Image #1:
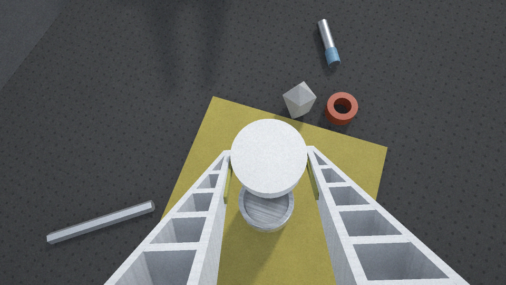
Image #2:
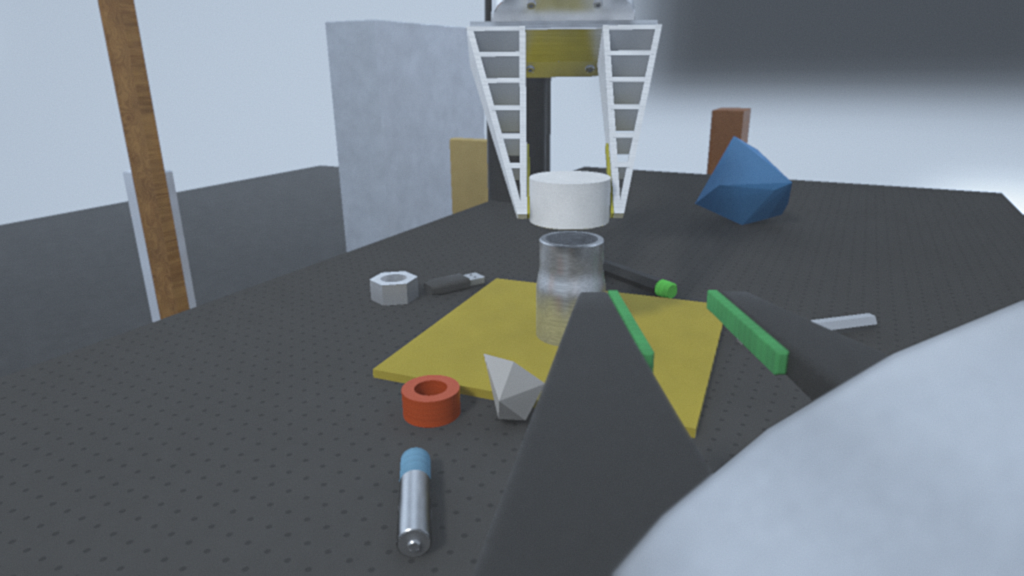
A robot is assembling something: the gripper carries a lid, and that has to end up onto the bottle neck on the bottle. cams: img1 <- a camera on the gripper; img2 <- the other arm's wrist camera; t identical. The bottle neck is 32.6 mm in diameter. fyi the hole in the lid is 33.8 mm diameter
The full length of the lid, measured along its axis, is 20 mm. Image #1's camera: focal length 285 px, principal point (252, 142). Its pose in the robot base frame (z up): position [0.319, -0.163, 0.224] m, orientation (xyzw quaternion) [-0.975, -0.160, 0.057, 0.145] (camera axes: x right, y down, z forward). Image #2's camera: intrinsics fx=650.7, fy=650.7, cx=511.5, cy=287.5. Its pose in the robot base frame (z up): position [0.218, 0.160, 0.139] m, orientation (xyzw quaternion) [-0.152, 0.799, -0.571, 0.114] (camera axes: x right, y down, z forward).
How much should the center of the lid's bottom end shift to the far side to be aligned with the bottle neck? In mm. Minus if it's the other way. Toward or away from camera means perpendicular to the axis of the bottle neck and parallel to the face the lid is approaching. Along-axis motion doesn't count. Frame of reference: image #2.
18.2
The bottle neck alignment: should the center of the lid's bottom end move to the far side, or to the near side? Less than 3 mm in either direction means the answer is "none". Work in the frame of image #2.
Far side
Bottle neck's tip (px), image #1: (266, 200)
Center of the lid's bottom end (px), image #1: (269, 164)
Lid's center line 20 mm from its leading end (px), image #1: (268, 154)
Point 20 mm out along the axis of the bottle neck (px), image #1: (265, 195)
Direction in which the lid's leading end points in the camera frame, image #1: [0.07, 0.30, 0.95]
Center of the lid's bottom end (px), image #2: (569, 220)
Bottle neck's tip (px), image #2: (571, 238)
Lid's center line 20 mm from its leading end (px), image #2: (569, 178)
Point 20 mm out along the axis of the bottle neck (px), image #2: (572, 199)
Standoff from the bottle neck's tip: 13.4 mm
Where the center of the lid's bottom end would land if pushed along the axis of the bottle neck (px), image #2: (568, 247)
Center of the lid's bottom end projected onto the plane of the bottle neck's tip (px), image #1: (269, 169)
